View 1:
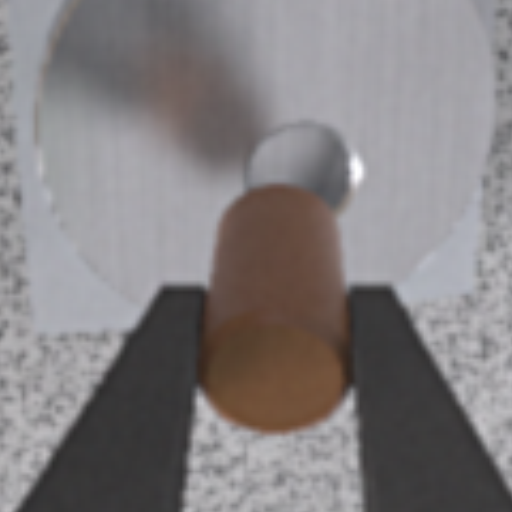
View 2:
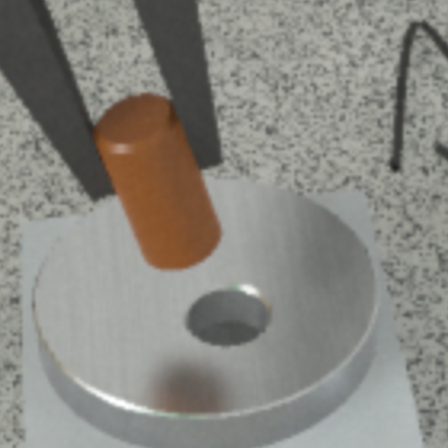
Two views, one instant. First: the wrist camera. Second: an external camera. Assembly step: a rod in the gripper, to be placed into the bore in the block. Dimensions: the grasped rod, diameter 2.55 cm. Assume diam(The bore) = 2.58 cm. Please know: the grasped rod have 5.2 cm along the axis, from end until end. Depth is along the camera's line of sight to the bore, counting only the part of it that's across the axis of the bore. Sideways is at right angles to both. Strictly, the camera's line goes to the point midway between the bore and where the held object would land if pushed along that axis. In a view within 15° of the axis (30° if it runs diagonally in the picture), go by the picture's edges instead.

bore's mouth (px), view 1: (302, 178)
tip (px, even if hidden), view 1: (278, 236)
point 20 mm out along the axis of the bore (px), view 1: (323, 213)
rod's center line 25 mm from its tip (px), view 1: (277, 296)
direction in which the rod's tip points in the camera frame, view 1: [0.00, -0.25, 0.97]
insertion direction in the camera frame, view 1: [-0.22, -0.24, 0.95]
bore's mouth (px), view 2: (227, 314)
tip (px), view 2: (183, 244)
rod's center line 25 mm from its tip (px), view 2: (160, 186)
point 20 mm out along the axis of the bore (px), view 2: (225, 267)
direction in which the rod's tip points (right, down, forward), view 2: [0.29, 0.70, 0.65]
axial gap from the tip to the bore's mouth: 30.5 mm
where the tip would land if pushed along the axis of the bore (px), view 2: (188, 316)
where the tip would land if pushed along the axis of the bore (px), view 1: (250, 179)
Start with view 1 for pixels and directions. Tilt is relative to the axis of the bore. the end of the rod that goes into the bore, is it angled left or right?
right
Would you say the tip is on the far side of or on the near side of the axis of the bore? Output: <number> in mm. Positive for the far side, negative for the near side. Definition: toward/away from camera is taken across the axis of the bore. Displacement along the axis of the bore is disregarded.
-6.2
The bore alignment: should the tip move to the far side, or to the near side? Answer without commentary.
far side
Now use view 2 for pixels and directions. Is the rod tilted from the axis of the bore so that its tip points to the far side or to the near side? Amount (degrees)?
far side, 1°
